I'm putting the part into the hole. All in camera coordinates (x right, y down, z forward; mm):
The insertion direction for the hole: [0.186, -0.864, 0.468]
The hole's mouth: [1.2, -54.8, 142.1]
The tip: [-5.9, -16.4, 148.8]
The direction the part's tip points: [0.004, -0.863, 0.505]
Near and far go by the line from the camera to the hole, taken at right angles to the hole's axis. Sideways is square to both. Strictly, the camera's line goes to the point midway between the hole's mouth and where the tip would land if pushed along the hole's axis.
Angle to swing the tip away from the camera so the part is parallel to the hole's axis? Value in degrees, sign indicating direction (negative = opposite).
-4

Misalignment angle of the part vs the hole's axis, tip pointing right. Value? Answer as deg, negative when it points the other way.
-10

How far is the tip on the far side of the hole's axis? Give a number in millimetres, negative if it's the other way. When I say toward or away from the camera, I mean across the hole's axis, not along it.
24.0
